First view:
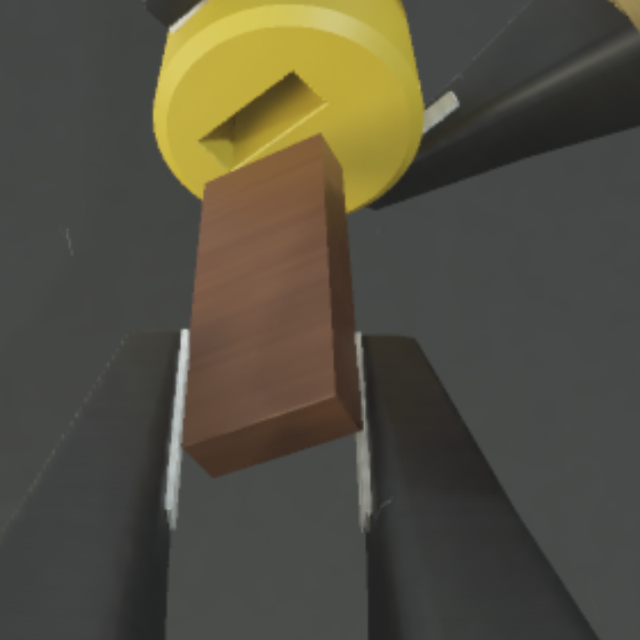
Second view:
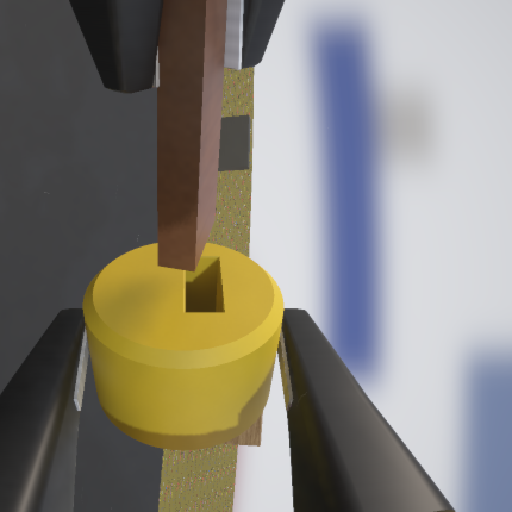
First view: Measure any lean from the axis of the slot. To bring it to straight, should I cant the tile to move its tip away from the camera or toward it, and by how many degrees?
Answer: Tip toward the camera, 2°

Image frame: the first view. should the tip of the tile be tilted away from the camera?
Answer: no

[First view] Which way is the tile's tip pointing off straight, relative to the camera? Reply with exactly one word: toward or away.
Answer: away

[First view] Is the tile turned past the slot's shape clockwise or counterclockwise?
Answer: clockwise

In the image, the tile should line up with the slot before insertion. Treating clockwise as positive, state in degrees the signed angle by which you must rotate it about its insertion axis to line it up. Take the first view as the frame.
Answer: -14°

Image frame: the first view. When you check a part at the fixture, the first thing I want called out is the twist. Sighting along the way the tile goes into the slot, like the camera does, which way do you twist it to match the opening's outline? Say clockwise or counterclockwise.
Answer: counterclockwise

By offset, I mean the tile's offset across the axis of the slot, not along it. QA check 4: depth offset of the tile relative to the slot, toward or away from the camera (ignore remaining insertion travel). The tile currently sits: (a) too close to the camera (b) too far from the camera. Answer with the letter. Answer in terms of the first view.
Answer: b

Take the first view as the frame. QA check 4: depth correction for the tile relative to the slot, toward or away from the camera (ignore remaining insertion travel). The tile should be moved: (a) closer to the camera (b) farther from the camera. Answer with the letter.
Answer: a

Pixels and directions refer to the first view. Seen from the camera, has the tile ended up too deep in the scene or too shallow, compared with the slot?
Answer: Too deep

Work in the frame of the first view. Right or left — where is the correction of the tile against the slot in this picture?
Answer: Left

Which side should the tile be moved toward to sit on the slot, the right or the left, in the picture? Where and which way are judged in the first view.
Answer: left

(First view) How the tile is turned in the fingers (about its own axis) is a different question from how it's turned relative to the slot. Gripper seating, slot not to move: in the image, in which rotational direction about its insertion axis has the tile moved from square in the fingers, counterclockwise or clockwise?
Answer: Counterclockwise
